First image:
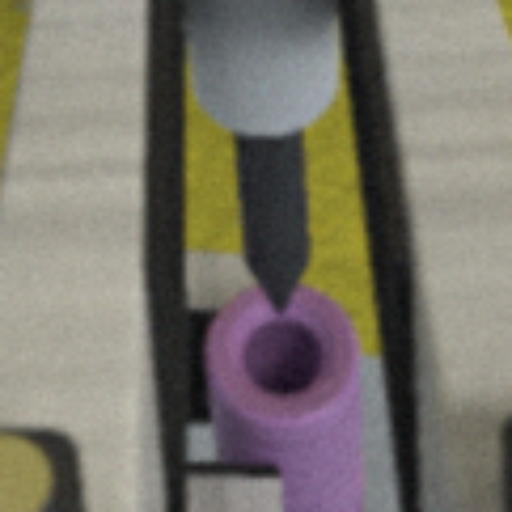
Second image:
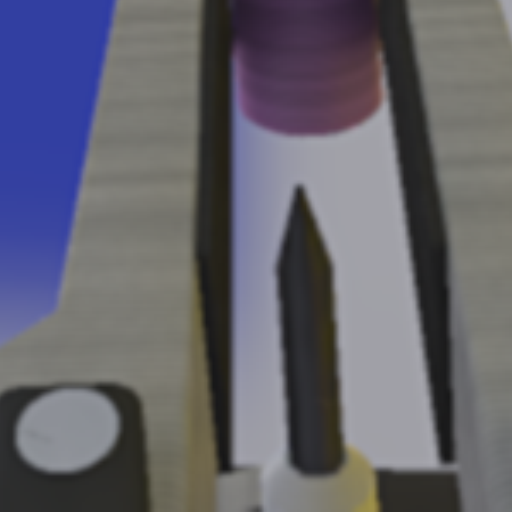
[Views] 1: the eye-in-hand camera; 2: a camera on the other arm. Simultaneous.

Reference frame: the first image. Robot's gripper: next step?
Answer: Shift the held object 1 mm farther from the camera. Then slide it straight in.
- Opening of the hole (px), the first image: (281, 348)
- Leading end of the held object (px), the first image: (280, 310)
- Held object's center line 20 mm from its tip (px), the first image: (269, 141)
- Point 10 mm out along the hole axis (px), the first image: (276, 271)
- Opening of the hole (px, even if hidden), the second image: (310, 103)
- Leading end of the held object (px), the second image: (299, 186)
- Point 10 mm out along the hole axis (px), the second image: (318, 215)
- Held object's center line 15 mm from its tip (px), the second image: (309, 349)
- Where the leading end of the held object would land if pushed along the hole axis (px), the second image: (293, 103)
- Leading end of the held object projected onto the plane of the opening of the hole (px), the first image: (284, 365)

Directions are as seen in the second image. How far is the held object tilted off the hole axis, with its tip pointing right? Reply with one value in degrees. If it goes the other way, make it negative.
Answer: 0

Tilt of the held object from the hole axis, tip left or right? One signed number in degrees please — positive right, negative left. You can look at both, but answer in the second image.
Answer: 0
